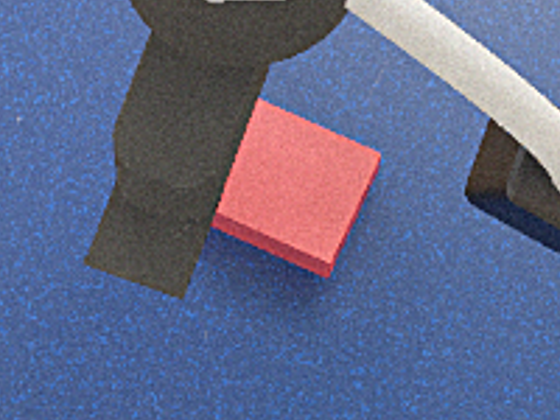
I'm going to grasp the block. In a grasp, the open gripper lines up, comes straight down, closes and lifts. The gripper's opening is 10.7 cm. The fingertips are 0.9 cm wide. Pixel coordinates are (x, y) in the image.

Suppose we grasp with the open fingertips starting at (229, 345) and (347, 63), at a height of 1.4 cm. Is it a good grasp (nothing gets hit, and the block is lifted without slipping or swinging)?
Yes.
